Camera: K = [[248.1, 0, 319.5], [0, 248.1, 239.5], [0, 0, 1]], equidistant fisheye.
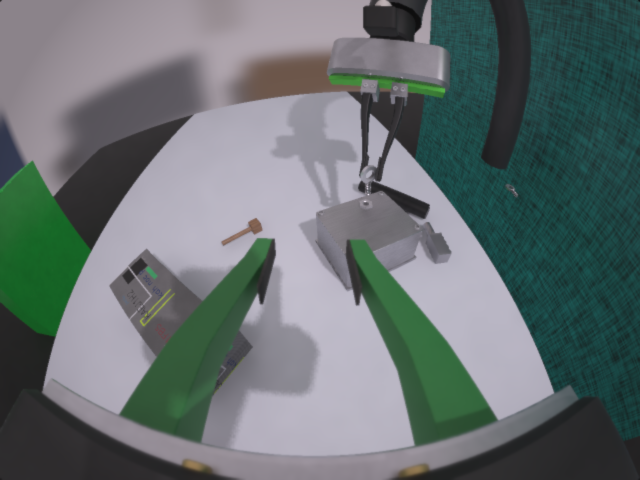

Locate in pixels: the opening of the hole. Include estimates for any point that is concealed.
(365, 203)
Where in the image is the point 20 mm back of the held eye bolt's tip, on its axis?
(368, 178)
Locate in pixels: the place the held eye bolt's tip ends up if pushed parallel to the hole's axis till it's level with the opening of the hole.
(367, 200)
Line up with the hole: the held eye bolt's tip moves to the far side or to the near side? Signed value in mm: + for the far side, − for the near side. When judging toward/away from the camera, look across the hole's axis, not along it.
-6
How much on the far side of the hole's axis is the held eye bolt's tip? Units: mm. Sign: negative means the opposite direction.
6
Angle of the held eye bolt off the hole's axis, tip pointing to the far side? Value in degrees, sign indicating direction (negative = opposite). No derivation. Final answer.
2
